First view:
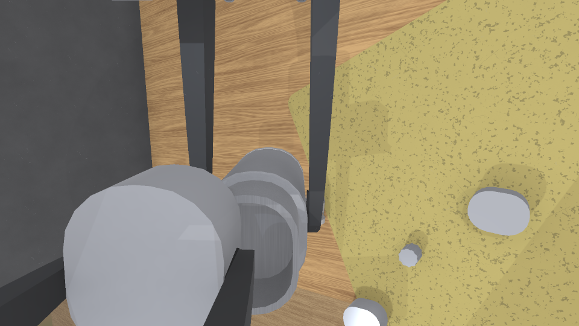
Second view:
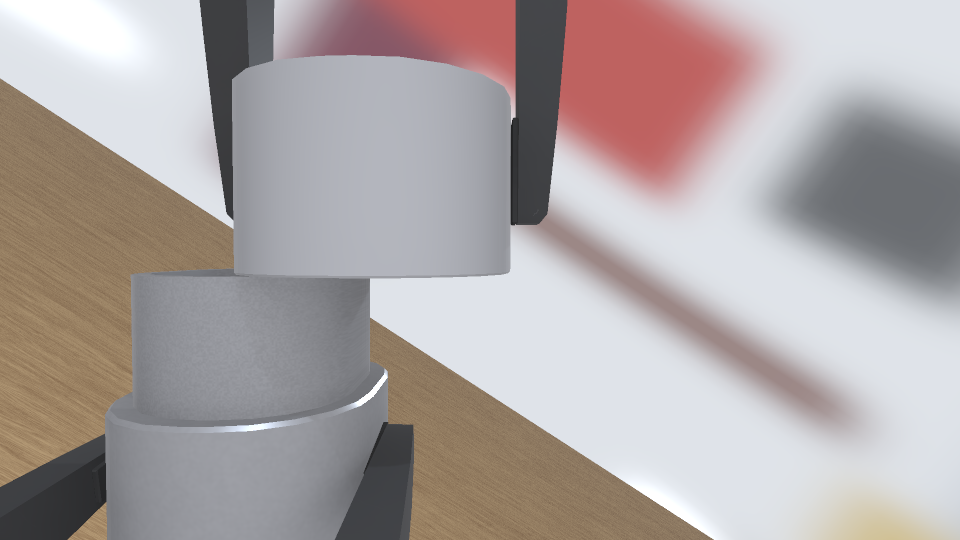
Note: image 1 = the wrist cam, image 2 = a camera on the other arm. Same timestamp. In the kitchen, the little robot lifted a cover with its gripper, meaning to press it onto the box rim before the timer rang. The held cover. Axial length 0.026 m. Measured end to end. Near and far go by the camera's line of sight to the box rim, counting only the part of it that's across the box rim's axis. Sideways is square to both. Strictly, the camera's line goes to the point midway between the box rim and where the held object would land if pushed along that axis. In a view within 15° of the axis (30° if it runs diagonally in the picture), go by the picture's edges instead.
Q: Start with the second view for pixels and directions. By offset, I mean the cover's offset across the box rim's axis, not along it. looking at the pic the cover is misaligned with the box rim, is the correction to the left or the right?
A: to the left
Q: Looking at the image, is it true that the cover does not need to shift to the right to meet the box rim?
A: Yes
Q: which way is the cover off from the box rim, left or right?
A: right
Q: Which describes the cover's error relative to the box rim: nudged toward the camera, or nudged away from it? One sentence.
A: It's nudged toward the camera.
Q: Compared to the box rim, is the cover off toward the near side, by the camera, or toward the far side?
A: Toward the near side, 12.5 mm.
